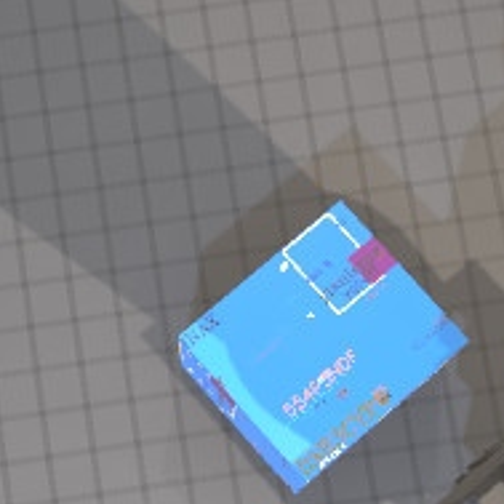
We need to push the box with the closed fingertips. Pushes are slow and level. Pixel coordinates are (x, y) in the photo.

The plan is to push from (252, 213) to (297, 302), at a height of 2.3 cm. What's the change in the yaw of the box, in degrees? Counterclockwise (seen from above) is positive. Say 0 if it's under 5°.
0
